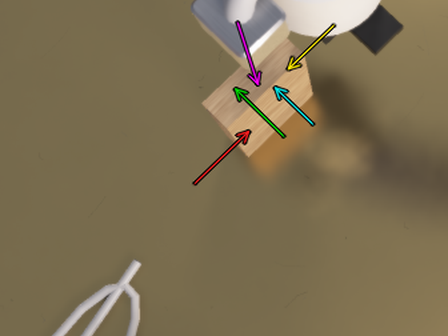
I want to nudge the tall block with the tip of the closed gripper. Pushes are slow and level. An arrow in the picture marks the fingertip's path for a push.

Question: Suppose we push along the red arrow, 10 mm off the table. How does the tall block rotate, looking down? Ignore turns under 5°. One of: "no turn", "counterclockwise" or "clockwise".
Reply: no turn
